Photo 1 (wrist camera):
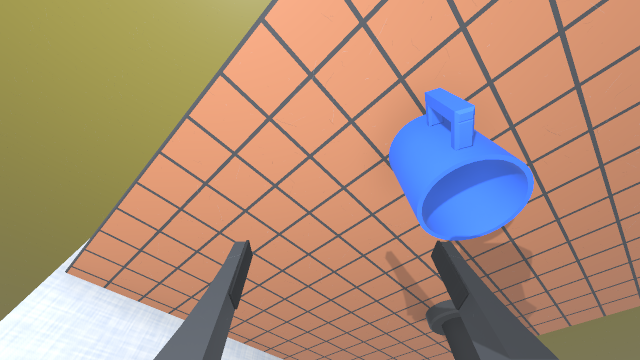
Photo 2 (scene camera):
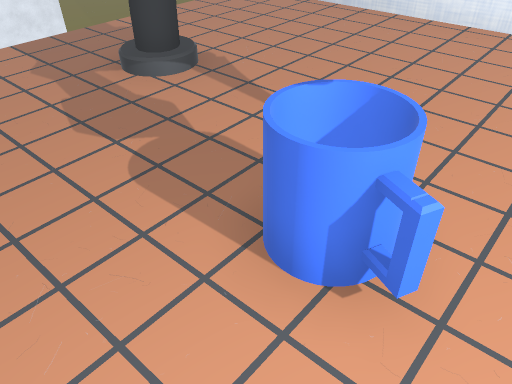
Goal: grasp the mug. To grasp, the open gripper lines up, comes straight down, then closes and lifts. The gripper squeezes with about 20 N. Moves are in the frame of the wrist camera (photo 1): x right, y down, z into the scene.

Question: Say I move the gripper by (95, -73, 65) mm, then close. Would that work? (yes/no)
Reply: yes

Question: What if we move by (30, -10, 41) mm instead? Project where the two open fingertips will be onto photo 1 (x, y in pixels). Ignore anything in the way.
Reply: (320, 211) and (449, 211)

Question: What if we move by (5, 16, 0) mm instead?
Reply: (262, 284) and (444, 284)

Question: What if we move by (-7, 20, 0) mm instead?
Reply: (236, 293) and (418, 293)

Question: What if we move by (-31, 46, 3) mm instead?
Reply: (183, 349) and (360, 350)

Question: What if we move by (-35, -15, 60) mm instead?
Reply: (226, 201) and (340, 201)

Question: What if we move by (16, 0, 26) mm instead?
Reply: (294, 234) and (439, 234)

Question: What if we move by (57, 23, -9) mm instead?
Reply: (389, 313) and (589, 314)

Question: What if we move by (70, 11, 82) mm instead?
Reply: (371, 231) and (471, 231)
